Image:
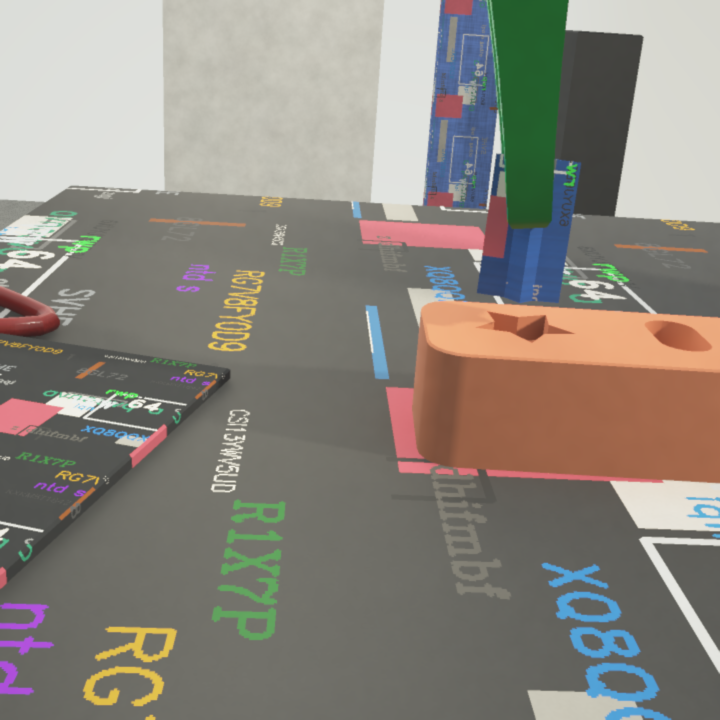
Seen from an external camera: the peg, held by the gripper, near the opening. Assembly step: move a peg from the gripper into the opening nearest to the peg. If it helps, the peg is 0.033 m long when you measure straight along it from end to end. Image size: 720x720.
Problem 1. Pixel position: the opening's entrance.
(523, 325)
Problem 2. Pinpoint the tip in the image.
(516, 295)
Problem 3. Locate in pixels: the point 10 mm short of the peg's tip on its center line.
(522, 254)
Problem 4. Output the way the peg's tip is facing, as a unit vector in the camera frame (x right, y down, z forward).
[-0.11, 0.97, 0.24]
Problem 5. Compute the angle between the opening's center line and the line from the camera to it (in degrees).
73°
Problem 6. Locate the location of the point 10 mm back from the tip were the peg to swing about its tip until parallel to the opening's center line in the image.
(521, 255)
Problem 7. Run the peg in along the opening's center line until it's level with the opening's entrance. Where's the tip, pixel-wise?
(513, 324)
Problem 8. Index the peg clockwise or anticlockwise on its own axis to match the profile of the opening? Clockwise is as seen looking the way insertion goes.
Anticlockwise
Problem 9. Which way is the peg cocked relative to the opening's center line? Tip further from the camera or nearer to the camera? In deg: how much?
Nearer, 7°
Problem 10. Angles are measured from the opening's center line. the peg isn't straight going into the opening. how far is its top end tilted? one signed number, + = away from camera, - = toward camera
+7°
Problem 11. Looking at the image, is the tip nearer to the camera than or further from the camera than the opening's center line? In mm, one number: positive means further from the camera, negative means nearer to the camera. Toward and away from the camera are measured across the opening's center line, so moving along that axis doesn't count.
0.3
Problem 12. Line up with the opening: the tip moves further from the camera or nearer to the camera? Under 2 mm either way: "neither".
neither
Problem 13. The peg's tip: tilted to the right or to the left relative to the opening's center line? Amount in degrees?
Left, 1°
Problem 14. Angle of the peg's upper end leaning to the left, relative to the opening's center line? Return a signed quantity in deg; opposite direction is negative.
-1
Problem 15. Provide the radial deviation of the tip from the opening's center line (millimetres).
2.4 mm
